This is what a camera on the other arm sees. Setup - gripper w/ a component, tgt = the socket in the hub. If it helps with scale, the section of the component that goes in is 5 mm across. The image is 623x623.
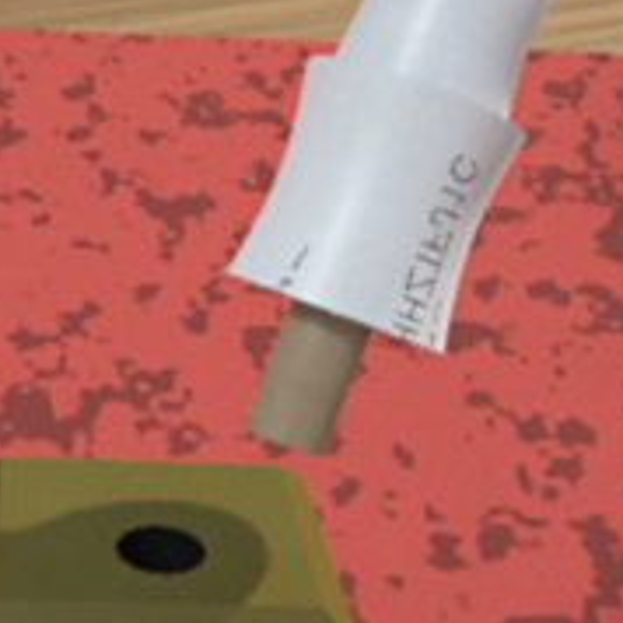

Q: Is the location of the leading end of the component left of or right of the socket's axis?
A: Right
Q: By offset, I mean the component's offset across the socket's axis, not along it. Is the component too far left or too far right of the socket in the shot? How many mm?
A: Right, 6.5 mm
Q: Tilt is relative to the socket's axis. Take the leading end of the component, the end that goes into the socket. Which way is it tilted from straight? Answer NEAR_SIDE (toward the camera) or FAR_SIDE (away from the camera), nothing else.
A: NEAR_SIDE
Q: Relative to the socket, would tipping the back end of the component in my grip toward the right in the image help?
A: No
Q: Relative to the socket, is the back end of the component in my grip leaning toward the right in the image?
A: Yes
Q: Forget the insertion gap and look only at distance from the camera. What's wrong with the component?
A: Too far from the camera.
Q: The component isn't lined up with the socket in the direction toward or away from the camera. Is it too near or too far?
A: Too far
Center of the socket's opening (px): x=160, y=549
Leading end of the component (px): x=283, y=441
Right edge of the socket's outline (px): x=206, y=554
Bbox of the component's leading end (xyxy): [244, 426, 323, 457]
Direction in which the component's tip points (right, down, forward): [-0.36, 0.93, 0.03]
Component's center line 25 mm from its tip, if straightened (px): x=333, y=21
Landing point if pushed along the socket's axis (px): x=274, y=520
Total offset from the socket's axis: 8.0 mm
